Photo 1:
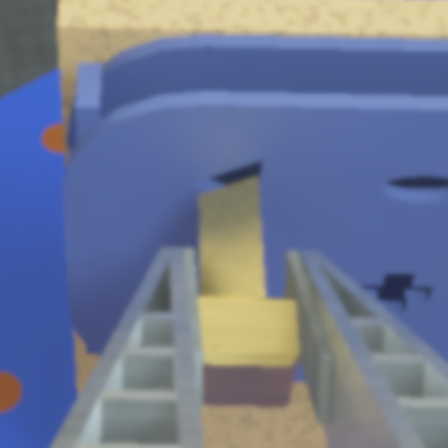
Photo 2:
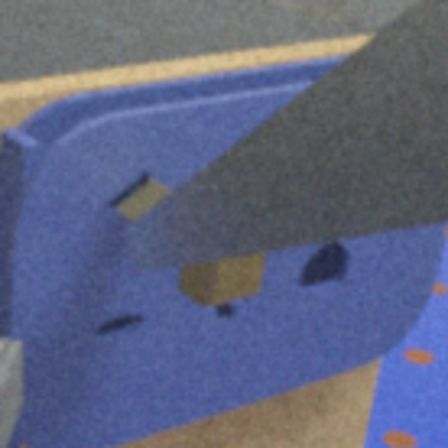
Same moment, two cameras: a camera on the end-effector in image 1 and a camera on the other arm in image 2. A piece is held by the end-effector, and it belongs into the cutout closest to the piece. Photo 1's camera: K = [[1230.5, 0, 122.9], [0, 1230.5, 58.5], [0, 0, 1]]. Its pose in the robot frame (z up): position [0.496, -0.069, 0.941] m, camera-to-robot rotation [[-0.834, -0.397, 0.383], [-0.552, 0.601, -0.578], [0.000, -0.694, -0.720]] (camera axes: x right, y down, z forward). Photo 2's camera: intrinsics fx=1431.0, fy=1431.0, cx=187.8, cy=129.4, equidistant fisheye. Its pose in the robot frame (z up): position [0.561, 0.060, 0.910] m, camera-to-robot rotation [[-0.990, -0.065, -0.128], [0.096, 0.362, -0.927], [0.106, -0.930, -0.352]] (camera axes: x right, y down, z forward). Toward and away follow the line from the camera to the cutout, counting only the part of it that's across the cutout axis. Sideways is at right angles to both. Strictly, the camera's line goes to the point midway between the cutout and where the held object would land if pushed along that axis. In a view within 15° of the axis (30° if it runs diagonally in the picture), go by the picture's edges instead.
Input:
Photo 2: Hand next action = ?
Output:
It's lined up and straight, so push it straight in.
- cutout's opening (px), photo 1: [235, 185]
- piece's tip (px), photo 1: [236, 195]
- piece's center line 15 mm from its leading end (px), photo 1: [240, 293]
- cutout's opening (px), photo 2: [132, 200]
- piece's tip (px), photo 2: [138, 204]
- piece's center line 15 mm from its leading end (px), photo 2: [192, 239]
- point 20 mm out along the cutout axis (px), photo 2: [204, 247]
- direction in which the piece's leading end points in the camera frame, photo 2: [-0.60, -0.34, 0.72]
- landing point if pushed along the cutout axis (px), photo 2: [132, 200]
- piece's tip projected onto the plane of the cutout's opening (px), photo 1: [236, 184]
